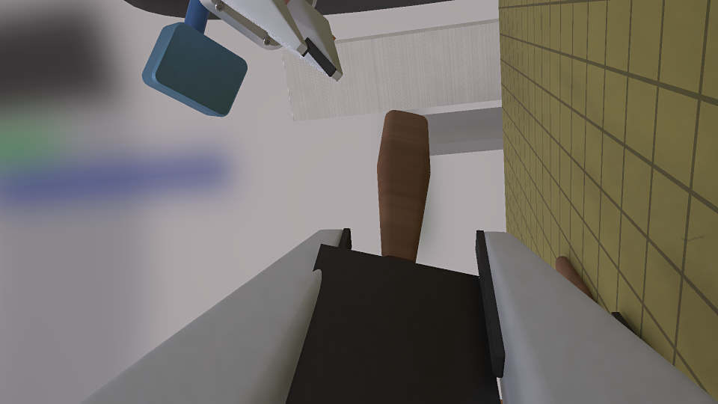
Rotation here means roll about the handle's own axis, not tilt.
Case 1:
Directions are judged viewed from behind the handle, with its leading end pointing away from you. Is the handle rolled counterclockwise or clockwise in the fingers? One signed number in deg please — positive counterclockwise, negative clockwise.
-14

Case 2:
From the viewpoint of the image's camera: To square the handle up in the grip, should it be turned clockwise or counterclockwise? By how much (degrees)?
14° counterclockwise

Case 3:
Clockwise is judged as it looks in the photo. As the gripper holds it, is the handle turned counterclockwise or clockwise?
clockwise
